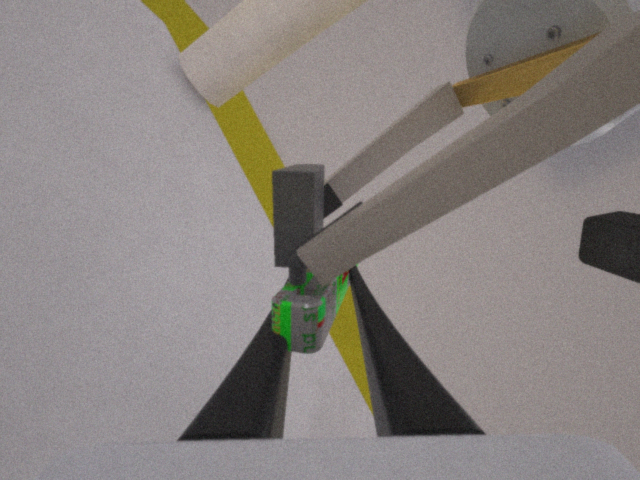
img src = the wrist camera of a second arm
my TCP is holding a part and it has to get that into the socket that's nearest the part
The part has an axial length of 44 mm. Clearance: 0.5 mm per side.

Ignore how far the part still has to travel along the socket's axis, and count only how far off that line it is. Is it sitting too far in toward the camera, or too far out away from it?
Too far out away from it
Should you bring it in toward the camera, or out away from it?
In toward the camera
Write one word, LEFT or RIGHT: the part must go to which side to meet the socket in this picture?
RIGHT
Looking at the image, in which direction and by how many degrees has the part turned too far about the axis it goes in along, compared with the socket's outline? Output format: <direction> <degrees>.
counterclockwise 10
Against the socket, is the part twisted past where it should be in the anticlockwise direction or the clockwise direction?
anticlockwise
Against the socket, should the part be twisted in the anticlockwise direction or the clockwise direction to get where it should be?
clockwise
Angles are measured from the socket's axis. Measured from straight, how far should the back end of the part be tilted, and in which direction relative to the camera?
5°, away from the camera
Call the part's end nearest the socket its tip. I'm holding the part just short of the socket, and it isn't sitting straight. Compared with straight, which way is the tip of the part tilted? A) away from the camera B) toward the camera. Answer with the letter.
A
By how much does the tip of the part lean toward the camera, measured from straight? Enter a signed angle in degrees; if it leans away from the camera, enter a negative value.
-5°
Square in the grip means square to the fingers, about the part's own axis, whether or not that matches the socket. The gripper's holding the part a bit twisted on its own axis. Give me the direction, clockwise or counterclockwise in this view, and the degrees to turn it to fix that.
Counterclockwise, 14°
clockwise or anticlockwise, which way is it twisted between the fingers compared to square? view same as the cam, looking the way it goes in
clockwise
